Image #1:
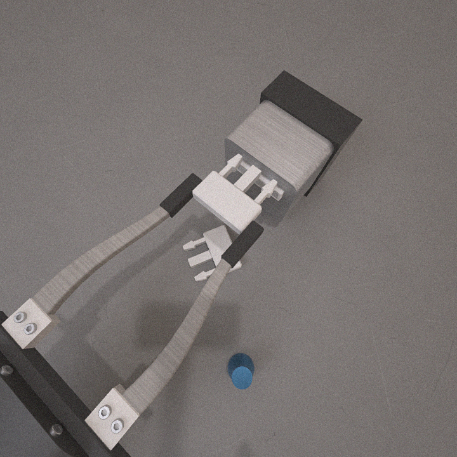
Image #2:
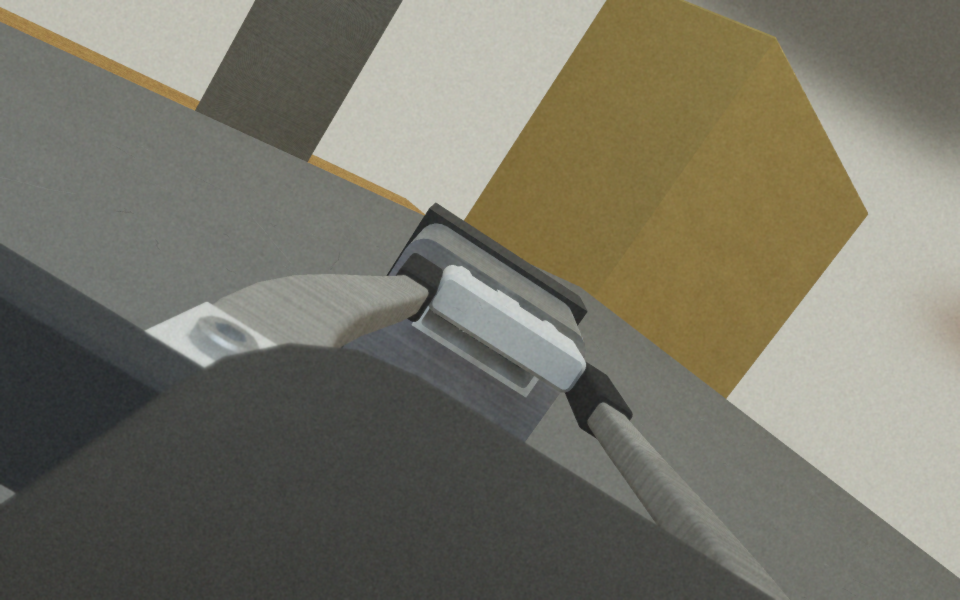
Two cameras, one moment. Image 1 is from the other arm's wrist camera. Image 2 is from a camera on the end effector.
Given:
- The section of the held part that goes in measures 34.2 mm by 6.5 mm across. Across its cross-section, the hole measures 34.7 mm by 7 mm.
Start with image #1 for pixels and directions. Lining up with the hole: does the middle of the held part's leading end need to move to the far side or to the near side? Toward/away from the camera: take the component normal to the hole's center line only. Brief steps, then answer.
Image #1: leading end at (256, 170), hole at (257, 181)
Image #2: leading end at (501, 305), hole at (479, 346)
Let g be the gap along the axis, d the offset away from image #1's camera, and s the offset to the right in image #1
s ≈ -4.9 mm
In image #1 it looks -4.7 mm out along the axis: 0.91 g + 0.41 d + 0.01 s = -4.7
In image #2 it looks 4.8 mm across the axis (right is positive): -0.68 d + 0.73 s = 4.8
Solving: g = 0.4 mm, d = -12.3 mm
So: far side
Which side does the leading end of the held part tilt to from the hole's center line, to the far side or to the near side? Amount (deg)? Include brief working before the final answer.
If it were straight, the held part would be seen about 64° from end-on
It's seen about 61° from end-on
Its back end leans 64 - 61 = 3° to the near side, so its leading end points to the far side
So: 3° to the far side
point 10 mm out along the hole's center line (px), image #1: (247, 191)
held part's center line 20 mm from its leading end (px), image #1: (236, 192)
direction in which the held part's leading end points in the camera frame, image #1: [0.64, -0.72, 0.26]
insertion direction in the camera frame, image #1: [0.65, -0.73, 0.21]
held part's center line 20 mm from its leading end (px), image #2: (504, 319)
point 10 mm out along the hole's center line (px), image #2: (478, 356)
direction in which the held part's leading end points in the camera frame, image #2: [0.00, -0.16, 0.99]
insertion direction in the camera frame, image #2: [0.03, -0.21, 0.98]
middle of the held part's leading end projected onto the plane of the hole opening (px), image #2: (501, 305)
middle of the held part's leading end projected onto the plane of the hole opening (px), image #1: (257, 169)
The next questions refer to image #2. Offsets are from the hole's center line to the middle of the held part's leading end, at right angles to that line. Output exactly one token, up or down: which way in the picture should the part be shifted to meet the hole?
down
